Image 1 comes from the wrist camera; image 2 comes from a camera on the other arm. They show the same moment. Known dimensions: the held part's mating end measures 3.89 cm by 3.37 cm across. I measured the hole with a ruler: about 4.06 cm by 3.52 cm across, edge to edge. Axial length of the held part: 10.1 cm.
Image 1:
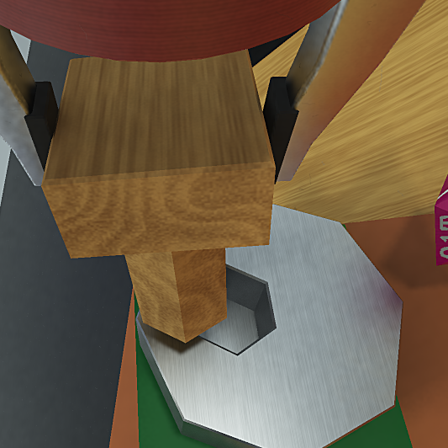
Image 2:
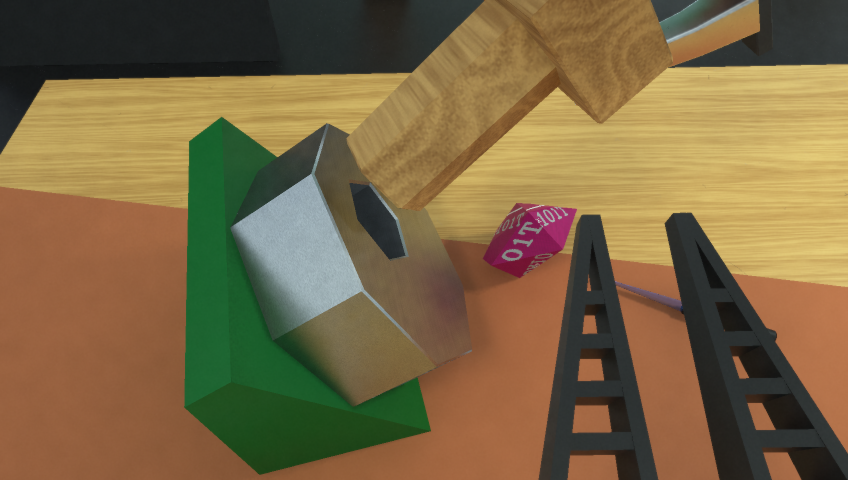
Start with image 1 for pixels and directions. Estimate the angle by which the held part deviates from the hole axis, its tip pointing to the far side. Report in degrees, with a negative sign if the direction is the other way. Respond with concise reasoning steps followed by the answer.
Tip at [184, 300]
50 mm back along its center line: [173, 223]
If it were straight, that would be at [188, 245]
The difference has a component of 19.9 px to the far side
At about 2.64 px/mm, that's 19.9 / 2.64 = 7.5 mm
Its back end leans asin(7.5 / 50) = 9° that way, so its tip points to the near side
Answer: -9
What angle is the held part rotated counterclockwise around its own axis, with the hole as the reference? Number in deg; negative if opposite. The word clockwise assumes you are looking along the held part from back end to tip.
-3
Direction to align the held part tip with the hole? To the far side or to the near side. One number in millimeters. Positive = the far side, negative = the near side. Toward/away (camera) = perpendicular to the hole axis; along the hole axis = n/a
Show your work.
Image 1: tip at [184, 300], hole at [230, 307]
Image 2: tip at [381, 177], hole at [379, 219]
Let g be the gap along the axis, d the offset away from image 1's camera, and s the offset to the right in image 1
s ≈ -20.0 mm
In image 1 it looks -3.6 mm out along the axis: 0.36 g + 0.93 d + 0.11 s = -3.6
In image 2 it looks 8.8 mm out along the axis: 0.94 g + 0.29 d + 0.19 s = 8.8
Solving: g = 15.7 mm, d = -7.6 mm
Answer: 7.6
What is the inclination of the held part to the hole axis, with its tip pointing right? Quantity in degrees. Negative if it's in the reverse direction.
8
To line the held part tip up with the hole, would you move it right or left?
right
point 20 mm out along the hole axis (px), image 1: [235, 289]
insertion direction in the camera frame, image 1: [0.02, 0.54, 0.84]
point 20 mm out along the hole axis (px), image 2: [419, 195]
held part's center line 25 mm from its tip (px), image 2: [430, 131]
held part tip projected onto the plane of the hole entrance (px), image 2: [349, 198]
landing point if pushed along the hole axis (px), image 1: [183, 313]
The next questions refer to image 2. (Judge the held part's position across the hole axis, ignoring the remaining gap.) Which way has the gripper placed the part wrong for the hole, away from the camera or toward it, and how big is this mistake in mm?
Toward the camera, 16.6 mm.
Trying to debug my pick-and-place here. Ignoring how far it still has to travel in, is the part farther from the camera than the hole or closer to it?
Closer
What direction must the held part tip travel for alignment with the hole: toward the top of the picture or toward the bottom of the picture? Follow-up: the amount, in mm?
down, 13.5 mm
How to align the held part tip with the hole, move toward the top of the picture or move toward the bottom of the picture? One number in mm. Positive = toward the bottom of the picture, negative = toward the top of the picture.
13.5
